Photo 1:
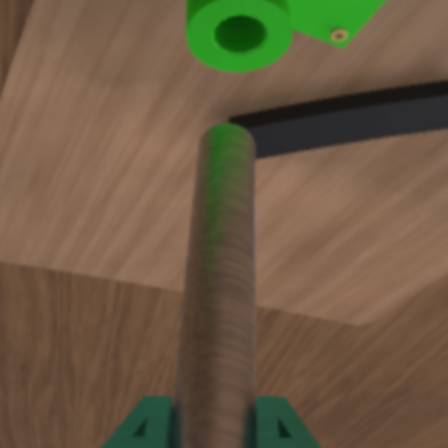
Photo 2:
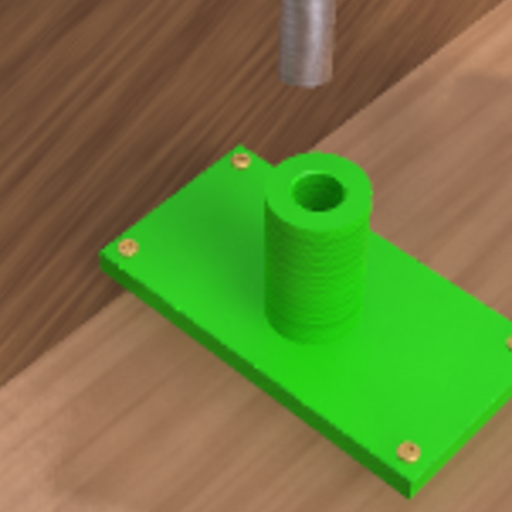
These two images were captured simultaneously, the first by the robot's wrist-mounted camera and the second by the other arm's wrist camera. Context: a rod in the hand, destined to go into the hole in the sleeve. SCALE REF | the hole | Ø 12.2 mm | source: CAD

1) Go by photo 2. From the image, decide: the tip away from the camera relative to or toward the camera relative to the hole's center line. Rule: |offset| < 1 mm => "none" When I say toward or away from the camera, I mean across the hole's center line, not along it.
none

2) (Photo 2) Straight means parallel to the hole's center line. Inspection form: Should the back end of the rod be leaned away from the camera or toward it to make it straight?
The back end should be leaned 19° toward the camera.

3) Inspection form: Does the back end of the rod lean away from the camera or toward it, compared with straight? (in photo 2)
The back end leans 19° away from the camera.
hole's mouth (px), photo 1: (239, 35)
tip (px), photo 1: (226, 147)
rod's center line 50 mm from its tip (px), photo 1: (218, 317)
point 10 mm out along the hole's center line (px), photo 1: (241, 64)
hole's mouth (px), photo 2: (318, 190)
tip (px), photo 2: (303, 75)
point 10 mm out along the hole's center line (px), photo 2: (319, 159)
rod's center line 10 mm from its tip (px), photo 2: (306, 31)
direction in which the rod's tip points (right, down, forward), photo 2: [-0.03, 0.87, 0.50]
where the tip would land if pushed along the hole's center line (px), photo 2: (300, 188)
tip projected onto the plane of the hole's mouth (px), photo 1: (221, 37)
